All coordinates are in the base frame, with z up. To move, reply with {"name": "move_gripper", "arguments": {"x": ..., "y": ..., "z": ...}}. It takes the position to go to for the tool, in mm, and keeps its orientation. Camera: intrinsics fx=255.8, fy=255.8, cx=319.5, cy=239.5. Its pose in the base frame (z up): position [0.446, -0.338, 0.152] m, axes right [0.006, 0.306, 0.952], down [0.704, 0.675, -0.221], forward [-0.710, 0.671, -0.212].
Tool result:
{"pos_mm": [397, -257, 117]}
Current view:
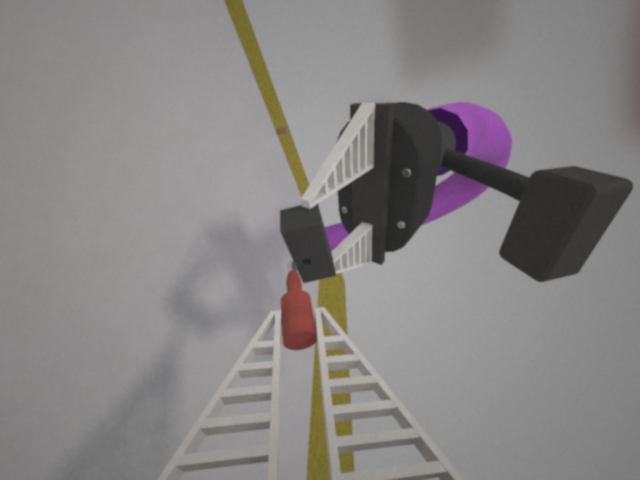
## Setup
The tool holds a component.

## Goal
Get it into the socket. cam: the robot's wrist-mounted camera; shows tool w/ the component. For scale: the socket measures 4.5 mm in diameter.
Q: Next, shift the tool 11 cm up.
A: {"name": "move_gripper", "arguments": {"x": 397, "y": -257, "z": 227}}
